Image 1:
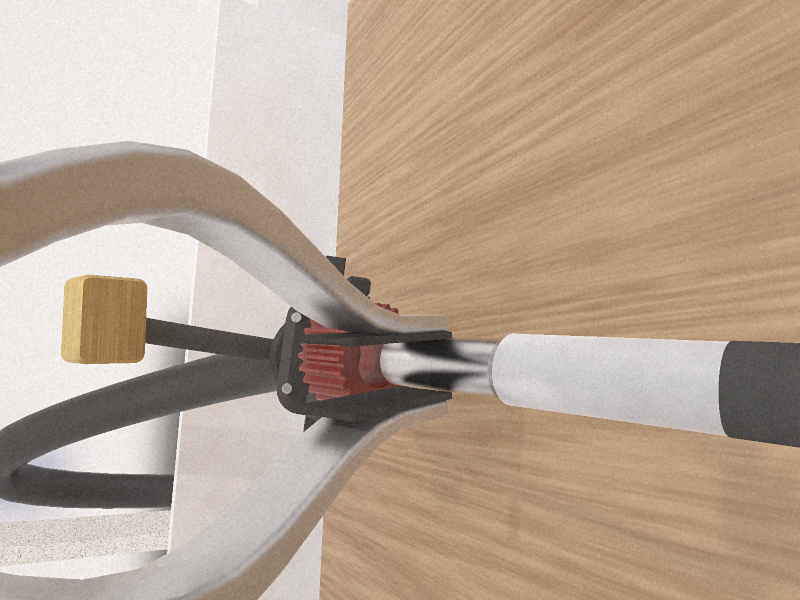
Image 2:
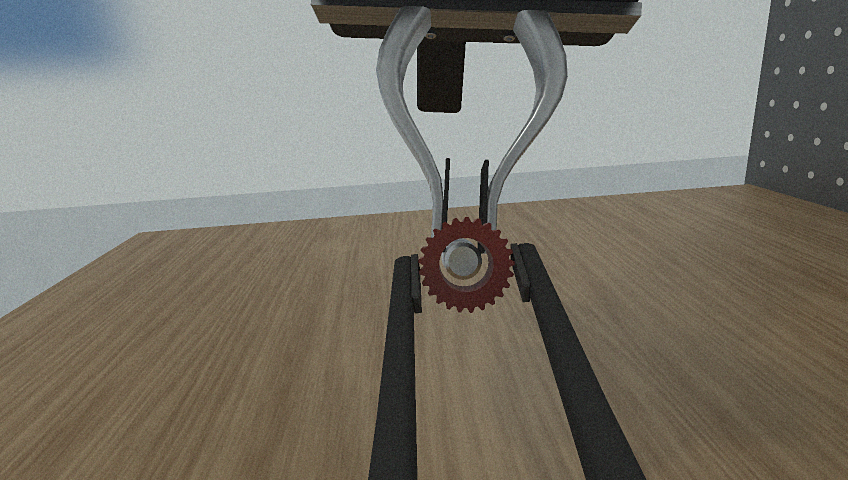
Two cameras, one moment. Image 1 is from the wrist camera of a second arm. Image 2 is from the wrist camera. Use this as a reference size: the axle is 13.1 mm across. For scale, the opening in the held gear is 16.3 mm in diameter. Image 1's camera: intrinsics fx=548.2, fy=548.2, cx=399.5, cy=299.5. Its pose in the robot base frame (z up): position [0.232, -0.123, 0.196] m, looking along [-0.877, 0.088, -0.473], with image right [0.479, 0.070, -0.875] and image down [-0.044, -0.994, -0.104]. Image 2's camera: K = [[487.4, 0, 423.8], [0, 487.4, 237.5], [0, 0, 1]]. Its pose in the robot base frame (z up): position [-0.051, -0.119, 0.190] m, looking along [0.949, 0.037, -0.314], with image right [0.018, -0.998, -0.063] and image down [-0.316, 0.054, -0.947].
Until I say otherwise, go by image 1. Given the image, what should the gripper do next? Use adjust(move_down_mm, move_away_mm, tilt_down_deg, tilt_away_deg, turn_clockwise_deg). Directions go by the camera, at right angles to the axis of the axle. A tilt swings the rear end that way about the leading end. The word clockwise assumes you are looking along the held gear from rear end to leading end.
adjust(0.0, 0.0, 0, 0, 0)
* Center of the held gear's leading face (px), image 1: (380, 357)
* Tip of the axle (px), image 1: (394, 358)
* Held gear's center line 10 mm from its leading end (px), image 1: (355, 355)
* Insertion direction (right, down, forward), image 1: [0.73, -0.01, -0.69]
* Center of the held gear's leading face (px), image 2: (463, 261)
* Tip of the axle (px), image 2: (463, 261)
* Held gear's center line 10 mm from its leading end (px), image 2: (465, 263)
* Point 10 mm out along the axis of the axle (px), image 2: (464, 262)
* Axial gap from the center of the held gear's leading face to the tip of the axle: 5 mm
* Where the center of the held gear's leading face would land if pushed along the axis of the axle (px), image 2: (463, 261)
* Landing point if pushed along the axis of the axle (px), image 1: (394, 358)
